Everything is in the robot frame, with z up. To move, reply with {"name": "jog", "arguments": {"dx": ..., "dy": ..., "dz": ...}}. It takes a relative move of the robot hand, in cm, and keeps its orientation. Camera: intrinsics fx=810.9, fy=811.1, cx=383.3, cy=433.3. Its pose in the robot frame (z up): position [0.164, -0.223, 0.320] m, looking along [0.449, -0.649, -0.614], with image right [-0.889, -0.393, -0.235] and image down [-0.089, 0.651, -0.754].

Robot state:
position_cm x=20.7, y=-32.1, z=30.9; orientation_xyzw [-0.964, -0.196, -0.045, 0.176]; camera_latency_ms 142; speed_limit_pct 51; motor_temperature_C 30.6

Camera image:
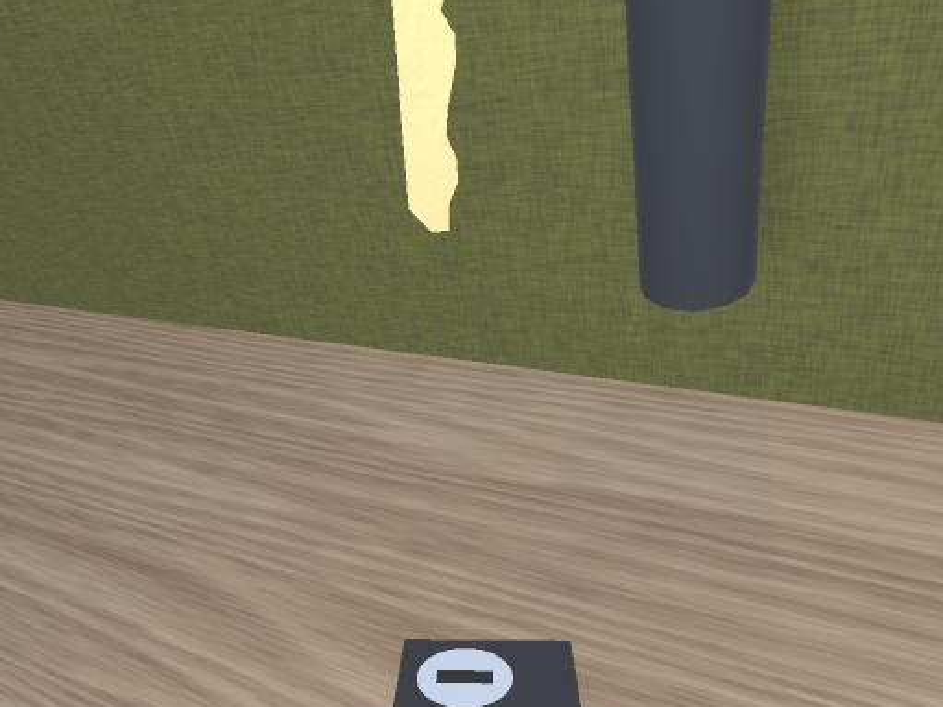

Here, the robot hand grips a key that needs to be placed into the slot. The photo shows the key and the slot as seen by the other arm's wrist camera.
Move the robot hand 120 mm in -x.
{"name": "jog", "arguments": {"dx": -12.0, "dy": 0.0, "dz": 0.0}}
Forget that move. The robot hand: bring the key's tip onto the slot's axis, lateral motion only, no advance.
{"name": "jog", "arguments": {"dx": -0.3, "dy": 0.7, "dz": 0.3}}
